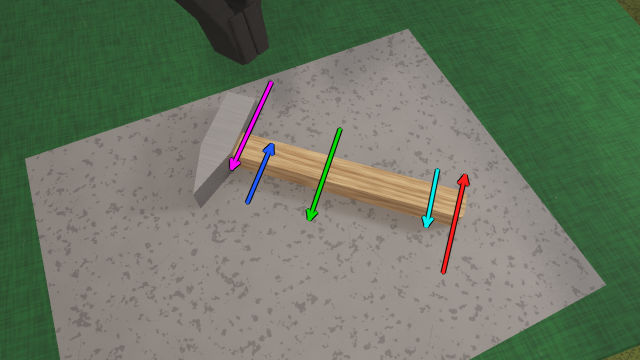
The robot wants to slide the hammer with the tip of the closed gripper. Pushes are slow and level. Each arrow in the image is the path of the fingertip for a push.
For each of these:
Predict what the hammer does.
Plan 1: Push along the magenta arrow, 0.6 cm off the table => It slides along with almost no turn.
